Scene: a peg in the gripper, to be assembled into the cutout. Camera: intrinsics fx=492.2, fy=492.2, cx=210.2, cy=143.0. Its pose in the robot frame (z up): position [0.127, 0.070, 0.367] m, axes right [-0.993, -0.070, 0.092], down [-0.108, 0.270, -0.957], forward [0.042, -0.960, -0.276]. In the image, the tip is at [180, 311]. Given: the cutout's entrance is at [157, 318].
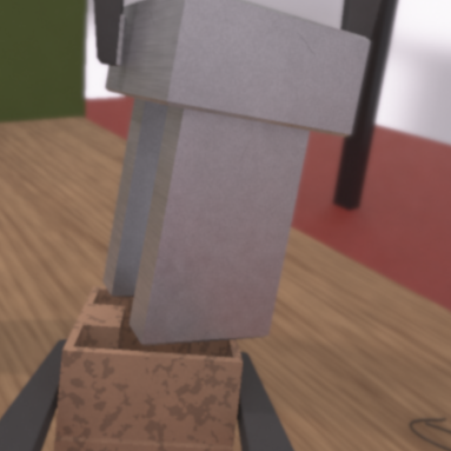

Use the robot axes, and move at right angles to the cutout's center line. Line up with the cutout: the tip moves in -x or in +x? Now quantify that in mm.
+x, 6.6 mm
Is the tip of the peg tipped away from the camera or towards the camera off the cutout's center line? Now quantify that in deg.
away, 1°
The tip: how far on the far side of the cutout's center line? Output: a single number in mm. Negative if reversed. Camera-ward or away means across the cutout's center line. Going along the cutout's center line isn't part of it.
+0.7
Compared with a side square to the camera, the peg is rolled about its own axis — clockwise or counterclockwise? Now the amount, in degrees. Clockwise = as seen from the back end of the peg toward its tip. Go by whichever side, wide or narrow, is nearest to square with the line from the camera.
counterclockwise, 28°
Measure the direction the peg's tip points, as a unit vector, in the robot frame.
[0.08, 0.20, -0.98]
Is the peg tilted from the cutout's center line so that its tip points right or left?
left
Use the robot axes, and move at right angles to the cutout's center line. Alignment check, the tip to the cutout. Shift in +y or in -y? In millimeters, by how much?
+y, 1.3 mm
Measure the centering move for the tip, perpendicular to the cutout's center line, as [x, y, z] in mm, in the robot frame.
[6.6, 1.3, 0.3]
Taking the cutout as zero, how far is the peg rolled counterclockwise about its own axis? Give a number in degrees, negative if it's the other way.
+23
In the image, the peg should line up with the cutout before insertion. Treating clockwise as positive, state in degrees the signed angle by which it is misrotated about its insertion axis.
-23°
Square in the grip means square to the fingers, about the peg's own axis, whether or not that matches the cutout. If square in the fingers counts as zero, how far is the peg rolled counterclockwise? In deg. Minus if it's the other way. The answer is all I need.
+23
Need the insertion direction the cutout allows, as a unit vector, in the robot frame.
[0.00, 0.22, -0.98]
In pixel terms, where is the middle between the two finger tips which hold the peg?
[228, 78]
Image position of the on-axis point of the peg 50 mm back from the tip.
[210, 150]
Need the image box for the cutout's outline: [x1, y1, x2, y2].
[76, 289, 230, 357]
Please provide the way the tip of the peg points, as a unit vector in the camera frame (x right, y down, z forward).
[-0.18, 0.98, 0.08]
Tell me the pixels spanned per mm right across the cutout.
3.3
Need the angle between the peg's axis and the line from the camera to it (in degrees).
66°
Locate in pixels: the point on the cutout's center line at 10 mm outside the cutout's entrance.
[160, 286]
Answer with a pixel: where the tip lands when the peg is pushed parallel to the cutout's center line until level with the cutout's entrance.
[179, 319]
